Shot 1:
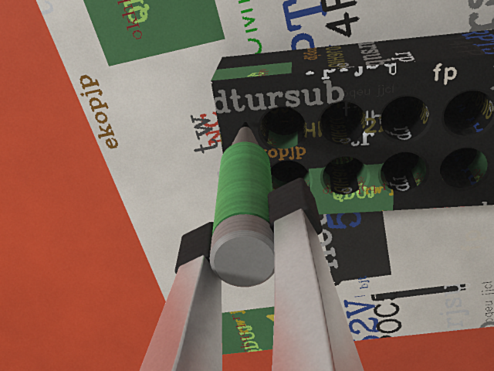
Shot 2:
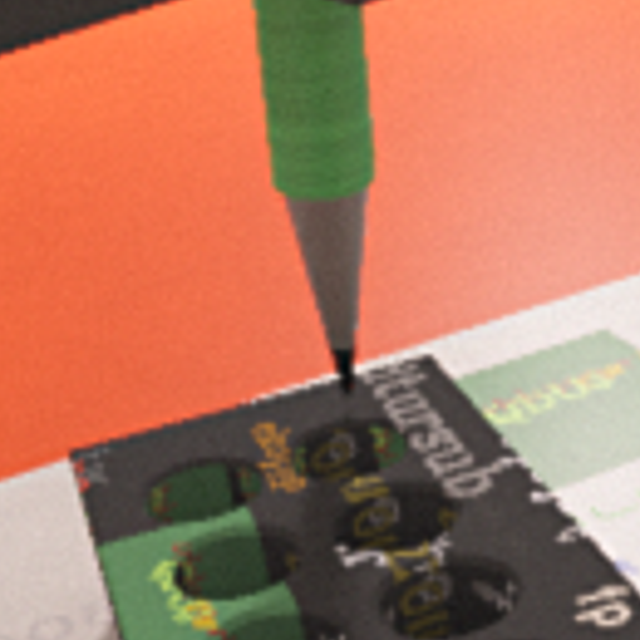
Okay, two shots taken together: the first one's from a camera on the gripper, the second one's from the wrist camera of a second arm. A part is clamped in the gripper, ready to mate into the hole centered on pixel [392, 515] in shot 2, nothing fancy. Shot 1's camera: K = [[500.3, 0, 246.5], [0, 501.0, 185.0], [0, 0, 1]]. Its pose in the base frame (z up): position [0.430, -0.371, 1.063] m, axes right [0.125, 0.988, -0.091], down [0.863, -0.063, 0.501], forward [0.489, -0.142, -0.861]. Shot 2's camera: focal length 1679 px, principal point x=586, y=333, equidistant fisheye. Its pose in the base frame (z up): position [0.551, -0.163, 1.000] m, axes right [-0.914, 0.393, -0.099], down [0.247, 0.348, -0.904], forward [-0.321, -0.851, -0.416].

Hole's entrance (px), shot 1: x=343, y=124
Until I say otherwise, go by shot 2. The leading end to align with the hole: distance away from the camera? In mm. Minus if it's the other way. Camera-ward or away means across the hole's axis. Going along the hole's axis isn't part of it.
-37.0
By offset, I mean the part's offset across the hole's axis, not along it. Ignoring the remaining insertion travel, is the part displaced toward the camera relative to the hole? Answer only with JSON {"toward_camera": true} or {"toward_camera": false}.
{"toward_camera": false}
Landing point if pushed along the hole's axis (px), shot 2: x=349, y=404
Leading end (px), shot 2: x=347, y=393
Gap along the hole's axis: 1.9 mm
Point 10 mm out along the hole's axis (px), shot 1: x=345, y=135
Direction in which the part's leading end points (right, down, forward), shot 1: [0.00, -0.46, 0.89]
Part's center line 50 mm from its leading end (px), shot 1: x=244, y=183
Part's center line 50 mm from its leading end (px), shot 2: x=316, y=95
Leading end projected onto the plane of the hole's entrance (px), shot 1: x=245, y=122
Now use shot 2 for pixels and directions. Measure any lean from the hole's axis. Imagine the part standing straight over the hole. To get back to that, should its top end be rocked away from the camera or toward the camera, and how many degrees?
Away from the camera, 5 degrees.
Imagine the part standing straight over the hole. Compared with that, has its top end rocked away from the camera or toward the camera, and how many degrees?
Toward the camera, 5 degrees.
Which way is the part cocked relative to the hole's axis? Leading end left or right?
Left
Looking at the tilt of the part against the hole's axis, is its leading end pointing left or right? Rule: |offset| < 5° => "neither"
neither
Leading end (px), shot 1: x=245, y=124
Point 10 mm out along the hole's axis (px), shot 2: x=381, y=452
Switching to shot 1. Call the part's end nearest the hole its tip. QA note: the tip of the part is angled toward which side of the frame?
Left
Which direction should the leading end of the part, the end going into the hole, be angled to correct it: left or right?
right
